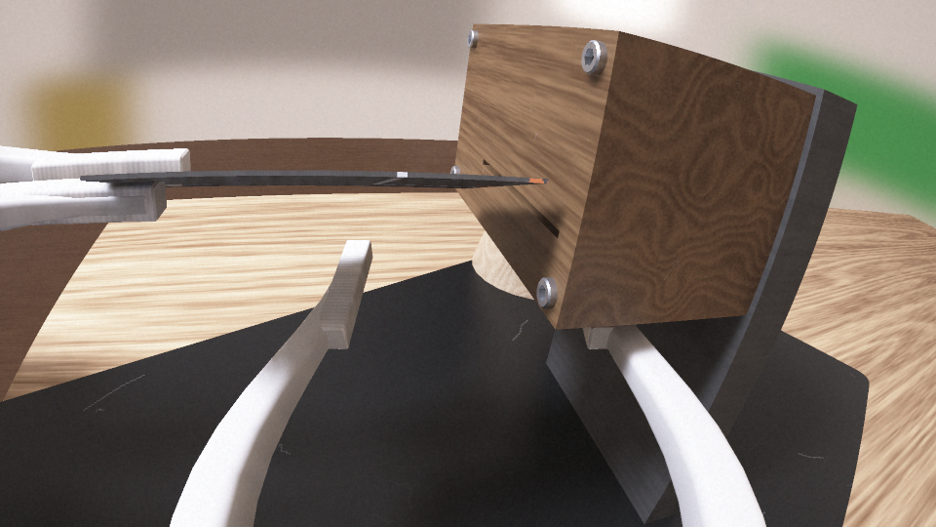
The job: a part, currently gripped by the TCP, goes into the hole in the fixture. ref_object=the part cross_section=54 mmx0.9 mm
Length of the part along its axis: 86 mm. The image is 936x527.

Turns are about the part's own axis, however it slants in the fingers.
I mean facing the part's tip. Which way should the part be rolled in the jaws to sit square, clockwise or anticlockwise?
anticlockwise
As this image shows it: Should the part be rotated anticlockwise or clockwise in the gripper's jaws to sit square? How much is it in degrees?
clockwise, 20°
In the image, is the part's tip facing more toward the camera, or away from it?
away
